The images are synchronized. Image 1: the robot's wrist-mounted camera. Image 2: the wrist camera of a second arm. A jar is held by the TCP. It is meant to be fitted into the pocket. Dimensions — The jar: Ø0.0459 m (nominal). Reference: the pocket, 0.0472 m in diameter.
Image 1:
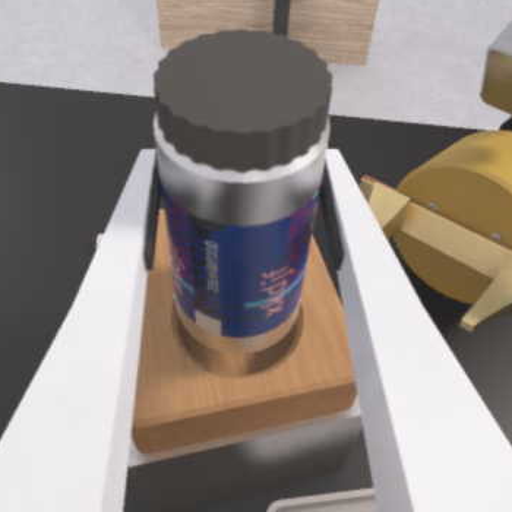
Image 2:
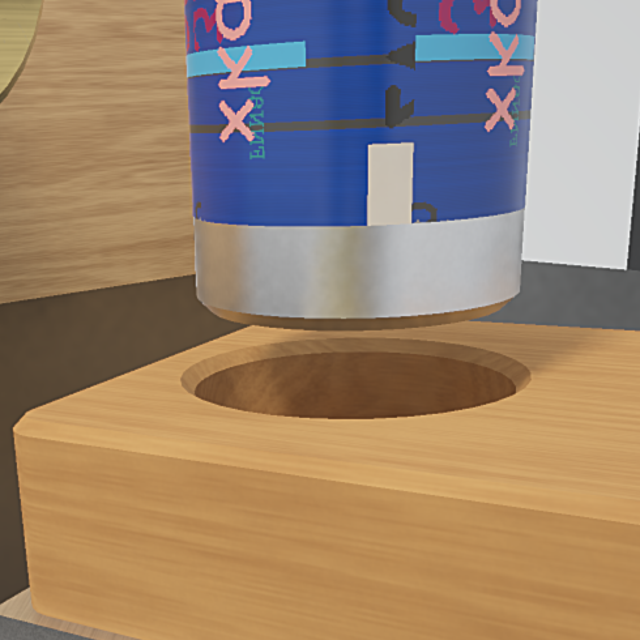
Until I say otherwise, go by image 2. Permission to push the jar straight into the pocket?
Yes. It's lined up and straight, so push it straight in.
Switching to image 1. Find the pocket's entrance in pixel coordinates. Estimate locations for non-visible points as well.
(237, 313)
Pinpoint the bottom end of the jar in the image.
(237, 298)
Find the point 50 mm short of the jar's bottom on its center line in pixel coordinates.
(239, 209)
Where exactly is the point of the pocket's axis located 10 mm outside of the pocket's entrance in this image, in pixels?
(237, 299)
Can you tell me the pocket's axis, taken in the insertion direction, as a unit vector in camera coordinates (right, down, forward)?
[0.01, 0.72, 0.69]
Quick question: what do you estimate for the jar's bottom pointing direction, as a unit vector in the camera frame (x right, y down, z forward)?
[0.01, 0.72, 0.69]
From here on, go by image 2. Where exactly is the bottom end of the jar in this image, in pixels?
(354, 302)
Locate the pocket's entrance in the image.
(351, 372)
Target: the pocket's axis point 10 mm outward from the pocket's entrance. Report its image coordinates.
(352, 305)
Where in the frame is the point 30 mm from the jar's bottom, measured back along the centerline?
(356, 81)
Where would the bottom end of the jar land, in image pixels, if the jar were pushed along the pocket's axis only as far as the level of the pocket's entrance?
(354, 372)
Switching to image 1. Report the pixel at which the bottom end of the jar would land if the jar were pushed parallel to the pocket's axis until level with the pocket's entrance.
(237, 312)
